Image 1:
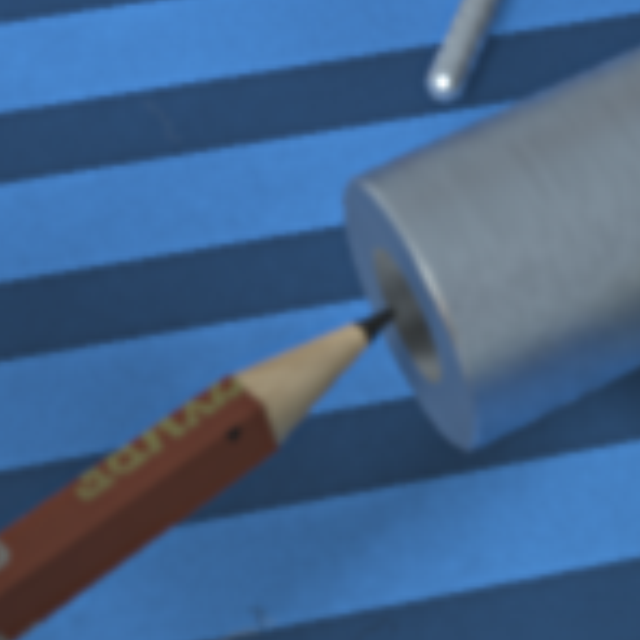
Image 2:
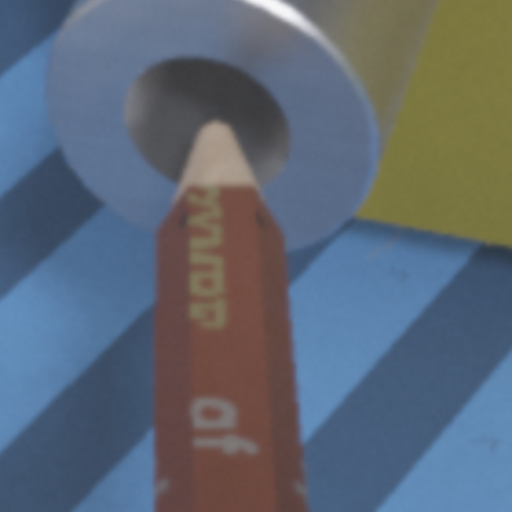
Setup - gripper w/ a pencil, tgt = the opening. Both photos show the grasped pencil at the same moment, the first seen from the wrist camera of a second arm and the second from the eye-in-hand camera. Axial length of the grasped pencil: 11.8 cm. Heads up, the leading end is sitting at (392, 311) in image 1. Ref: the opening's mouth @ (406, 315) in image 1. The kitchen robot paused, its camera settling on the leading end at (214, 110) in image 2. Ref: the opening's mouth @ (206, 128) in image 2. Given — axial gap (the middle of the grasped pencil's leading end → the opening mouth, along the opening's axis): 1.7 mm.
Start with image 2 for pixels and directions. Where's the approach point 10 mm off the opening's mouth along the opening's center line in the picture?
(166, 215)
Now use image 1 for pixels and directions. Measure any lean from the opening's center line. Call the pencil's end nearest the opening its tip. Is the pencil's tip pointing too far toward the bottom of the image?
No
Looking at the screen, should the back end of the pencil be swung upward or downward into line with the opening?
upward
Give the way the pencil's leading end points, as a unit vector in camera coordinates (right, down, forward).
[0.64, -0.40, 0.65]
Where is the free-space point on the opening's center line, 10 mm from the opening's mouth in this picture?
(300, 365)
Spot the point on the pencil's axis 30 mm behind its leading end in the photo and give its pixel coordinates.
(112, 511)
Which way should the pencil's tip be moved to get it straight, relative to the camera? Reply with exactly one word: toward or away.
toward
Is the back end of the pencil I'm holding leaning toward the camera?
Yes.
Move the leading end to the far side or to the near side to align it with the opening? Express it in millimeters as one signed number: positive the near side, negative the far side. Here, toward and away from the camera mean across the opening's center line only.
-3.2
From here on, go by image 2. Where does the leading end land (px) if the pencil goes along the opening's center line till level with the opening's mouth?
(220, 96)
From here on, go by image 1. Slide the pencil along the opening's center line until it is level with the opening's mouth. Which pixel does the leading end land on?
(410, 303)
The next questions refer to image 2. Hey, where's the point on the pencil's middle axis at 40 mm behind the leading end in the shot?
(228, 456)
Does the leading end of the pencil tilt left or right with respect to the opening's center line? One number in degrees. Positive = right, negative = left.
-13
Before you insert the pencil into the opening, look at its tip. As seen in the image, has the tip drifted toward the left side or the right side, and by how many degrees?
The left side, 13 degrees
